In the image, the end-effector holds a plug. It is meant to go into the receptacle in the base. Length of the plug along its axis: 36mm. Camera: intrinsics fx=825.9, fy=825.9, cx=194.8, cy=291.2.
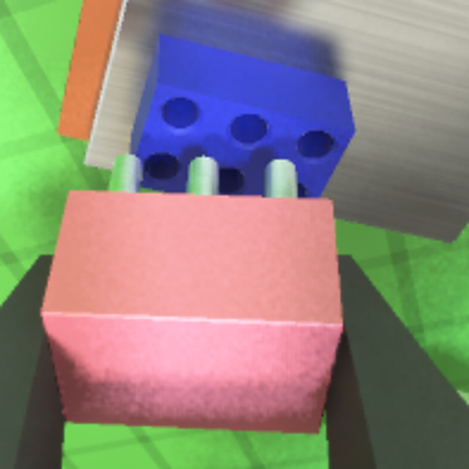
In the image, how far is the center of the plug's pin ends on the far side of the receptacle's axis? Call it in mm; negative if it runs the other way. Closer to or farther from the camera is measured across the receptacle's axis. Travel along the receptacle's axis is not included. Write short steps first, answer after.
Leading end at (203, 196), receptacle at (237, 158)
Gap along the axis ≈ 11.6 mm
Pushed straight in, it lands at (203, 150)
Its miss has a component of 9.0 px toward the camera
Scale that way ≈ 4.5 px/mm
Offset = 9.0 / 4.5 = 2.0 mm
=> -2.0

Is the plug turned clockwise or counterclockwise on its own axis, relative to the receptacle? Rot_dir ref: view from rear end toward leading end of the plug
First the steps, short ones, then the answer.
Across its leading end, its midline runs from (120, 193) to (287, 199)
Matched to the receptacle, that would run from (122, 176) to (282, 216)
So it's rolled about 16° counterclockwise
=> Counterclockwise

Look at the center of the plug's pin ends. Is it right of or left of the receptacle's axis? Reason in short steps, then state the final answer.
Leading end at (203, 196), receptacle at (237, 158)
Gap along the axis ≈ 11.6 mm
Pushed straight in, it lands at (203, 150)
Its miss has a component of 34.3 px left
Scale that way ≈ 5.8 px/mm
Offset = 34.3 / 5.8 = 5.9 mm
=> Left

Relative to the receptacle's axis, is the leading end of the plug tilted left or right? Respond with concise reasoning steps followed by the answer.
Leading end at (203, 196)
30 mm back along its center line: (193, 342)
If it were straight, that would be at (205, 344)
The difference has a component of 11.2 px left
At about 7.2 px/mm, that's 11.2 / 7.2 = 1.6 mm
Its rear end leans asin(1.6 / 30) = 3° that way, so its leading end points right
=> Right
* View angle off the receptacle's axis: 40 degrees
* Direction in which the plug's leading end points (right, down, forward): [0.05, -0.75, 0.66]
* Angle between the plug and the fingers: 3 degrees
